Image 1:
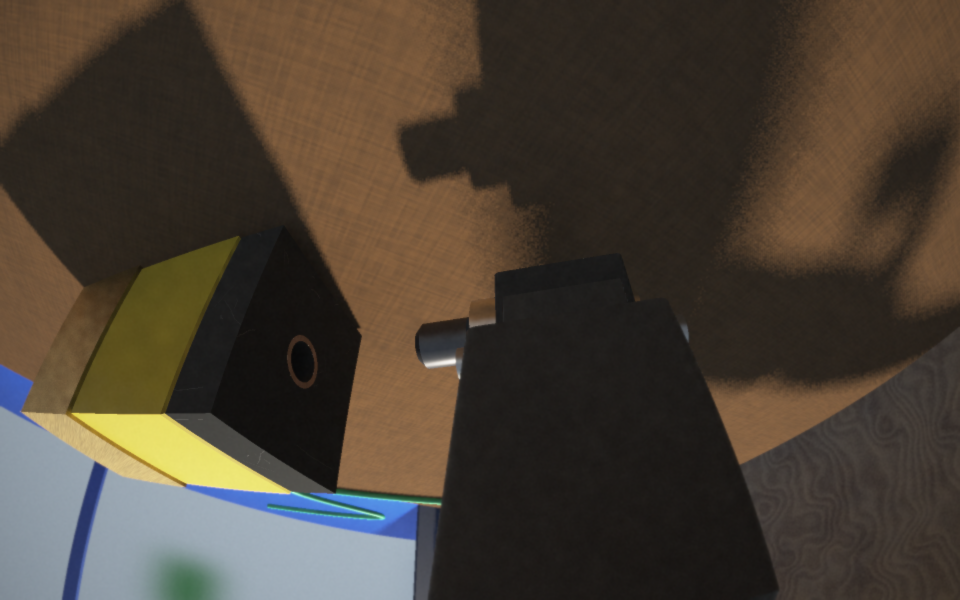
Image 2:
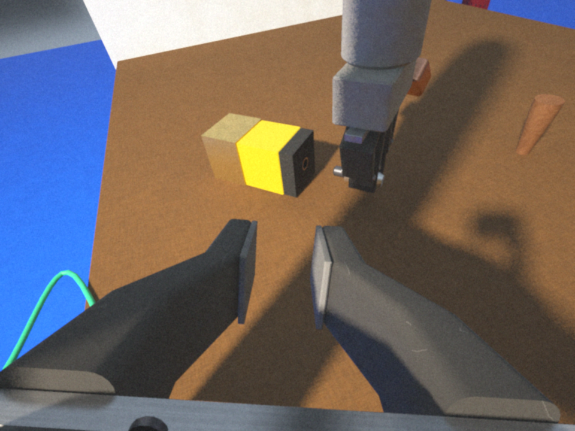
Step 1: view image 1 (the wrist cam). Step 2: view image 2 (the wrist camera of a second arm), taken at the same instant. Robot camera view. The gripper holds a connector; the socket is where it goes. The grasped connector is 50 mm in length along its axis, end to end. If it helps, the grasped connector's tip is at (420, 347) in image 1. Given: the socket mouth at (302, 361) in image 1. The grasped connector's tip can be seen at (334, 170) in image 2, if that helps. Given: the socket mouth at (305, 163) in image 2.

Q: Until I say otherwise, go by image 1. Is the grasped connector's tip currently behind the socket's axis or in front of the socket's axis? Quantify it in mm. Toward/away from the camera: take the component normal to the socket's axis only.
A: 0.0 mm

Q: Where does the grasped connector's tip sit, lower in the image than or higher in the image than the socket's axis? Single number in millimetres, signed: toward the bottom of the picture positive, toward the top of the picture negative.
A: 0.0
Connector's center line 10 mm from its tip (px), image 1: (461, 341)
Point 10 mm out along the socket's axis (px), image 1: (335, 357)
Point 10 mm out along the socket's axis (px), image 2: (313, 165)
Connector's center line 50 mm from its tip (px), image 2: (382, 181)
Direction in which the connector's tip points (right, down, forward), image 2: [-0.88, -0.27, 0.39]
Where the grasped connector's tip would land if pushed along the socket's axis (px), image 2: (305, 163)
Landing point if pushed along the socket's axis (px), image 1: (302, 361)
